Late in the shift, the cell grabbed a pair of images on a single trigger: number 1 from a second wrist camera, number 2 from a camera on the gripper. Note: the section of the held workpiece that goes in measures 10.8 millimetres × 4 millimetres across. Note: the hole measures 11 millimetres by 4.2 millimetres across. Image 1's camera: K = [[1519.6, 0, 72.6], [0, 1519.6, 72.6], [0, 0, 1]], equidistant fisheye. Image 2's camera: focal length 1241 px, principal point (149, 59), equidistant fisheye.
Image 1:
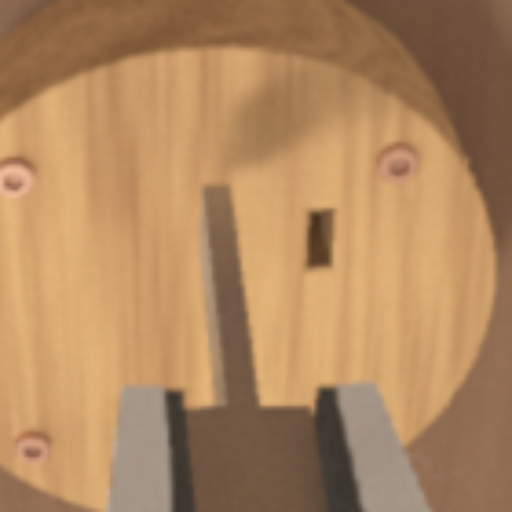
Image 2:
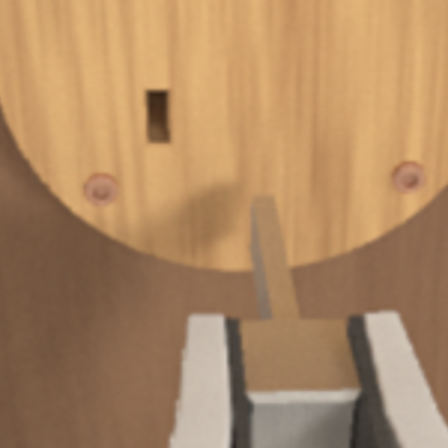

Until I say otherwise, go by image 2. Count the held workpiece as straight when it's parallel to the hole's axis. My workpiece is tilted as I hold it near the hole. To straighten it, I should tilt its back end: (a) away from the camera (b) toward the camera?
a
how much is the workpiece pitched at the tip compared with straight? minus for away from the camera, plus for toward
-5°
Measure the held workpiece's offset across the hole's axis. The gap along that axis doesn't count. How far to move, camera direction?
15.7 mm toward the camera.
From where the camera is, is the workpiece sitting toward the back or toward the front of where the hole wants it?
back
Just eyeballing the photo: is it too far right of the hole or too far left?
It's too far right.
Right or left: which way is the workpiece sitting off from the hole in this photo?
right
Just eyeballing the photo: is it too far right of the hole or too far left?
It's too far right.
